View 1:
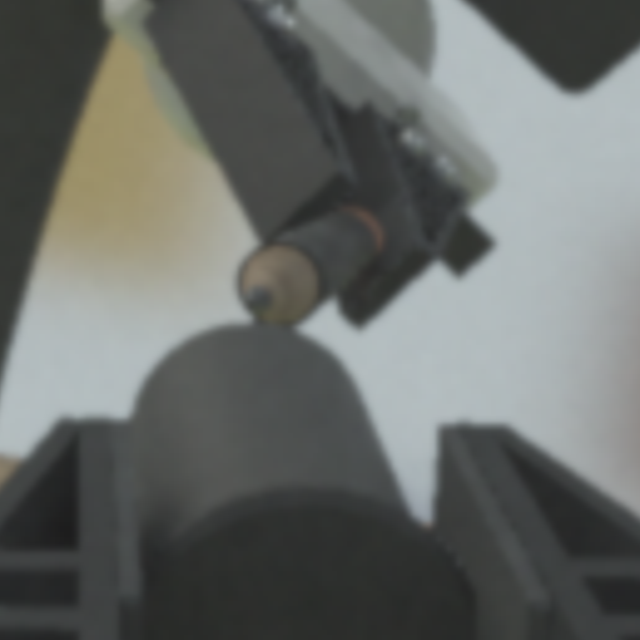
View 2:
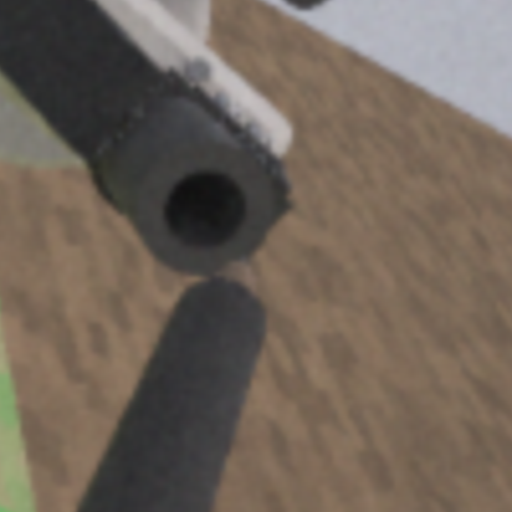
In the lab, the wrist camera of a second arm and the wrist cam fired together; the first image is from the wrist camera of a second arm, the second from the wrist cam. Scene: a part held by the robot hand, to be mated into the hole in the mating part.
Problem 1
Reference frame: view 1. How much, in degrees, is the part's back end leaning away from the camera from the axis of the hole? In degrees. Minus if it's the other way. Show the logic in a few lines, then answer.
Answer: Leading end at (248, 305)
50 mm back along its center line: (312, 264)
If it were straight, that would be at (206, 161)
The difference has a component of 117.5 px away from the camera
At about 7.74 px/mm, that's 117.5 / 7.74 = 15.2 mm
Its back end leans asin(15.2 / 50) = 18° that way, so its leading end points towards the camera
Answer: +18
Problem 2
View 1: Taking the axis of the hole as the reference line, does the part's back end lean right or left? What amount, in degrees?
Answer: 11° right
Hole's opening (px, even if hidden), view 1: (248, 434)
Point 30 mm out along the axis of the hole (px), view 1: (215, 295)
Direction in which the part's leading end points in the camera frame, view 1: [-0.25, -0.07, -0.97]
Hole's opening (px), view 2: (205, 209)
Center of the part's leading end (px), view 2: (244, 258)
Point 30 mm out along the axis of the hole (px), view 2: (267, 286)
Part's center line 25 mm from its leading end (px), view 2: (214, 334)
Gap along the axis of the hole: 26.6 mm
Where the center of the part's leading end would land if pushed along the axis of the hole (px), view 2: (191, 194)
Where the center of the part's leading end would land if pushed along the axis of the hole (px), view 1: (285, 431)
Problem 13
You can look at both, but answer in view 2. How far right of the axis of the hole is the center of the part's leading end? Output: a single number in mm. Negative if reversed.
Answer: -1.9
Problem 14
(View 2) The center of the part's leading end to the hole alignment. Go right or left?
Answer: Right
